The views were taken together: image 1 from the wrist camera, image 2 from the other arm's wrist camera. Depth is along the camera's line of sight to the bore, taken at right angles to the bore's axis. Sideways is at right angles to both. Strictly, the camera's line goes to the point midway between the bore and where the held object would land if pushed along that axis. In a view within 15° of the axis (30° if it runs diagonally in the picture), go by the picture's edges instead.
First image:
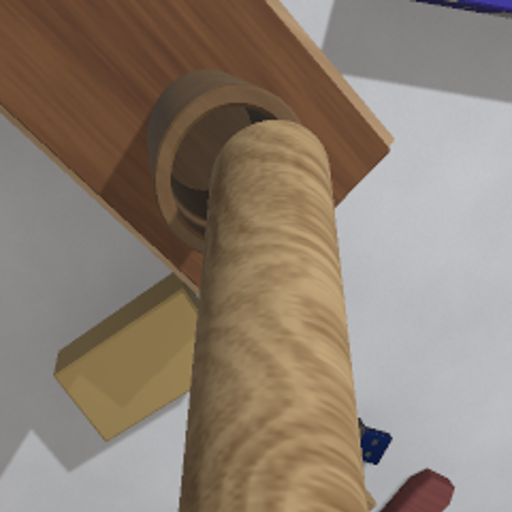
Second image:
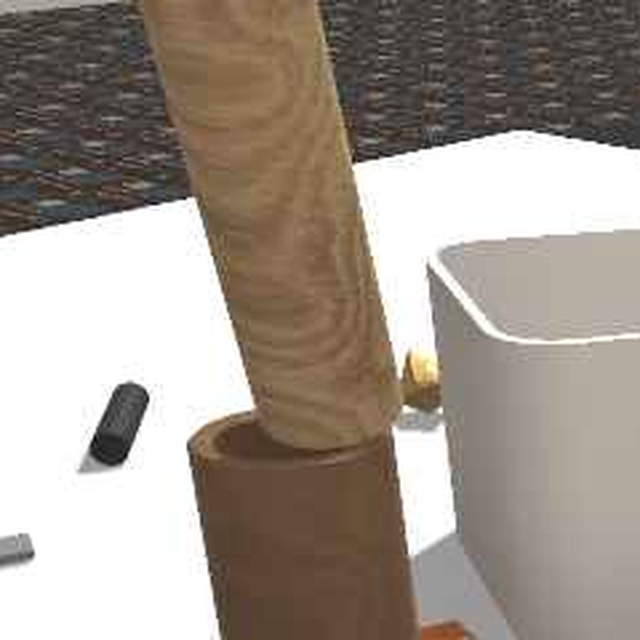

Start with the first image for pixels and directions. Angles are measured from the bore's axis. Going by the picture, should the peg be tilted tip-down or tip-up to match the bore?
tip-down
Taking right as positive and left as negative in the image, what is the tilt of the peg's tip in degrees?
6.5°
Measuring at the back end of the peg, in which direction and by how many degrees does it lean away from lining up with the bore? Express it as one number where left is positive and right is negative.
+6.5°
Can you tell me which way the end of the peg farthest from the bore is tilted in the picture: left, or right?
Left
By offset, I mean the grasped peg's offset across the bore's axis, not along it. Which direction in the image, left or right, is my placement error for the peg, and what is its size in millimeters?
Right, 5.2 mm
